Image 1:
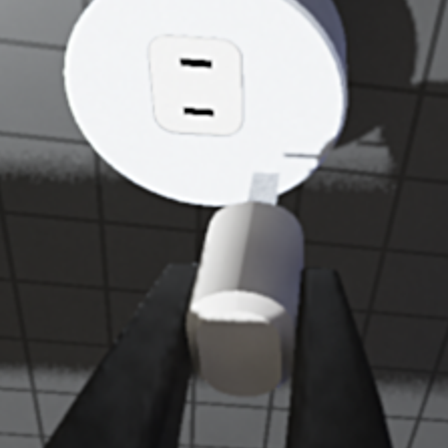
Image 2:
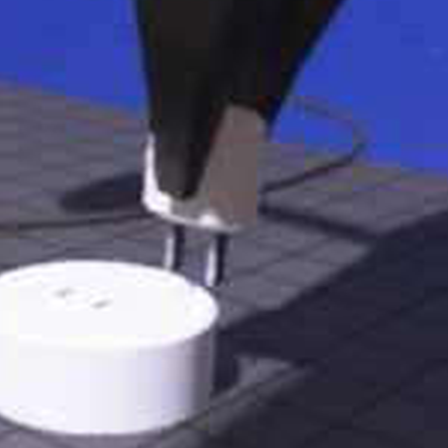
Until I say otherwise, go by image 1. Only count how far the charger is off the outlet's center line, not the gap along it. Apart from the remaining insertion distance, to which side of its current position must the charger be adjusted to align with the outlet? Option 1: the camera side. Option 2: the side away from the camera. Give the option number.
1

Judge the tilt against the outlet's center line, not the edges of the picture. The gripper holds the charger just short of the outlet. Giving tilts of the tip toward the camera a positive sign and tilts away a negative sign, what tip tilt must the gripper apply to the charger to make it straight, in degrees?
-3°

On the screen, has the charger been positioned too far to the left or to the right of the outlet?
It has been positioned too far to the right.

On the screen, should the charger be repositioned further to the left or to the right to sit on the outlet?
It should be repositioned further to the left.

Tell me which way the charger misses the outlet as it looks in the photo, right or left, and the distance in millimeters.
Right, 21 millimeters
